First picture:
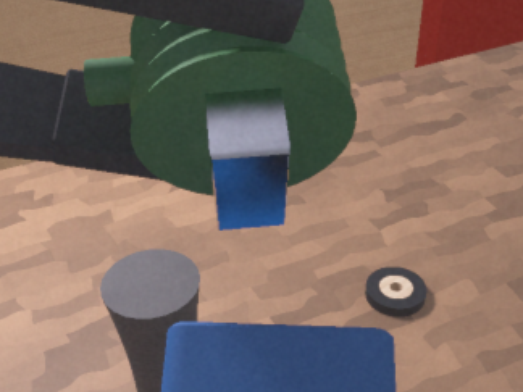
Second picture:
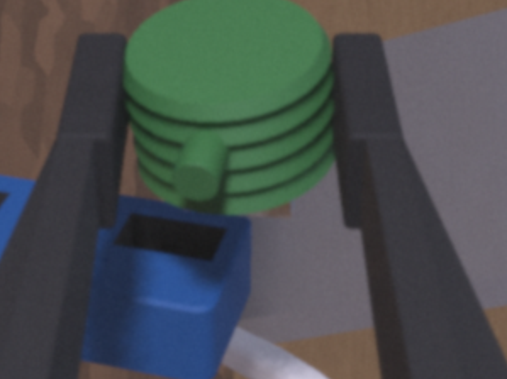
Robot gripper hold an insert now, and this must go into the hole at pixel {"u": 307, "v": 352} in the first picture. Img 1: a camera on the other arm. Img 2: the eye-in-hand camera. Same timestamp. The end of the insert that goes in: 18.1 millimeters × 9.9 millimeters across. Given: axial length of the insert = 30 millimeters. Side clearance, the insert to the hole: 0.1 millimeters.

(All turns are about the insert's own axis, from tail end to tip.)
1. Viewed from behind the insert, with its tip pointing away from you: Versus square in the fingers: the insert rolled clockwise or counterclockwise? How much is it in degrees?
Clockwise, 13°
